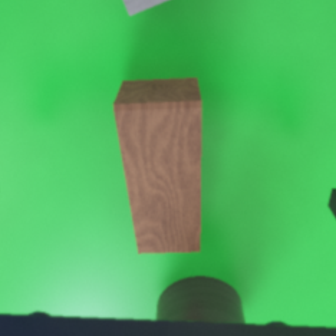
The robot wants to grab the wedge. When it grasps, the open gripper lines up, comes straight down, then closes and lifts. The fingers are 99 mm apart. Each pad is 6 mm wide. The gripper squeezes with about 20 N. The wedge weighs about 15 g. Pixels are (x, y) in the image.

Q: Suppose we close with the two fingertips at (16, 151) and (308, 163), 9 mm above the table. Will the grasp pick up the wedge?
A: Yes
